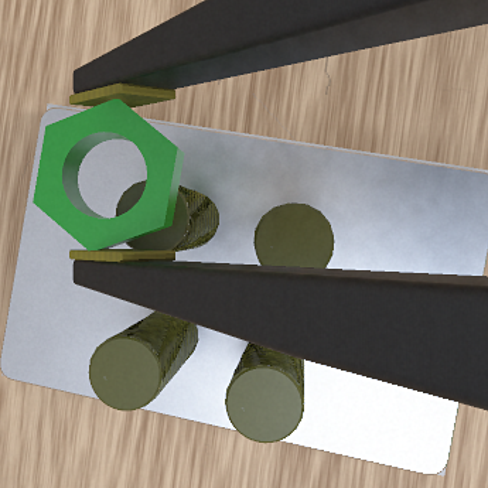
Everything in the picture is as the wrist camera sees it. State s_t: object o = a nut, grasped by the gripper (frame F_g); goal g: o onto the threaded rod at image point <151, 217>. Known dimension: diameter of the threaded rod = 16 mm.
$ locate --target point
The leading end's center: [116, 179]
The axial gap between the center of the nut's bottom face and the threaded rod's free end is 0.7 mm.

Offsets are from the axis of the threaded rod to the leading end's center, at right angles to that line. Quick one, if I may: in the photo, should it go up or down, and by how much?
Down, 7.8 mm
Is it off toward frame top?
Yes
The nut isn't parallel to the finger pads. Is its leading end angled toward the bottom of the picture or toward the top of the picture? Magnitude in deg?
0.3 deg up
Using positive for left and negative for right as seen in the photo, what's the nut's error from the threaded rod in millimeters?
+7.1 mm
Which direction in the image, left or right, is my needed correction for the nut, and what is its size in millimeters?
Right, 7.1 mm
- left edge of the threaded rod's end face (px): [117, 217]
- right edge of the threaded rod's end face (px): [187, 217]
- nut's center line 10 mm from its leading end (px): [107, 176]
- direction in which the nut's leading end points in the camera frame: [0.18, 0.00, 0.98]
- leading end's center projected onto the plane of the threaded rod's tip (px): [117, 179]
